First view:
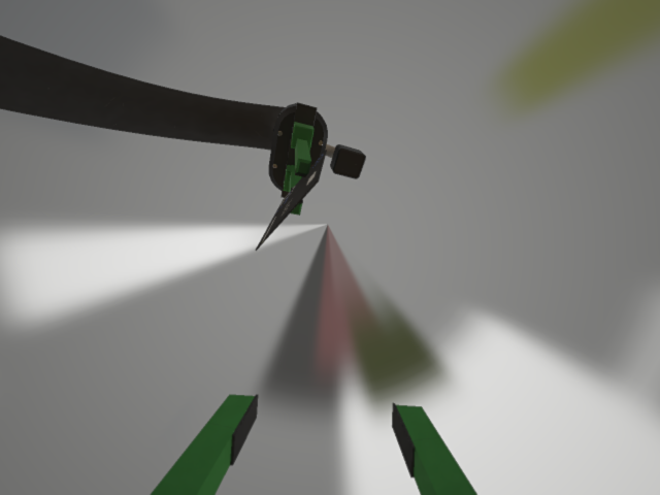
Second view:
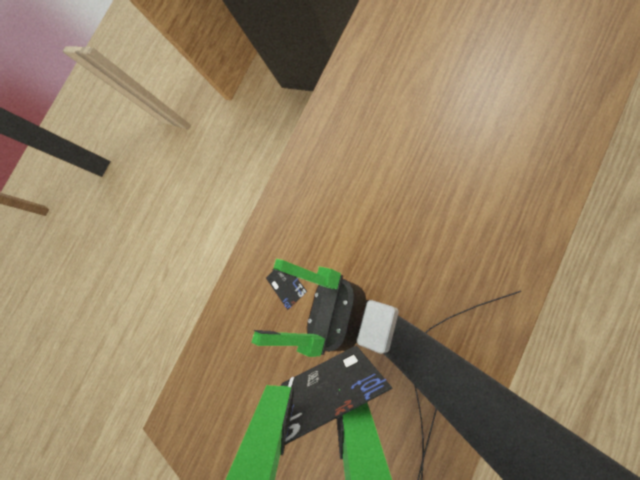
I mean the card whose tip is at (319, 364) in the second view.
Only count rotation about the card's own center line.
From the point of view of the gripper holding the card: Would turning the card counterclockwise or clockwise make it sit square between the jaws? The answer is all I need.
clockwise
